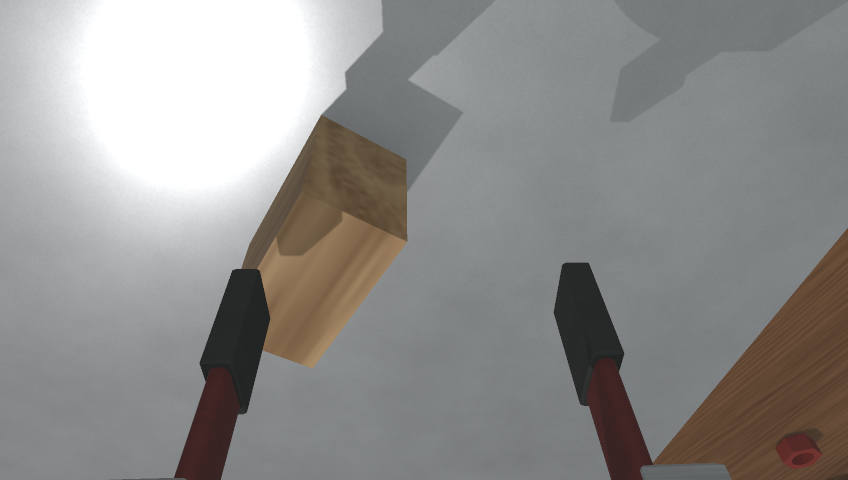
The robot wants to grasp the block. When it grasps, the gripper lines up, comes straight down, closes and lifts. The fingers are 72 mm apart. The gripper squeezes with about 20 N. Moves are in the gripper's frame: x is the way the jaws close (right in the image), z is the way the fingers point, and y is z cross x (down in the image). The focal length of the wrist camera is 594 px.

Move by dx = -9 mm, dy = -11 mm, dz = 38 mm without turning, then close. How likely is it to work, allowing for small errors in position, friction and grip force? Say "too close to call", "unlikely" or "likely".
unlikely
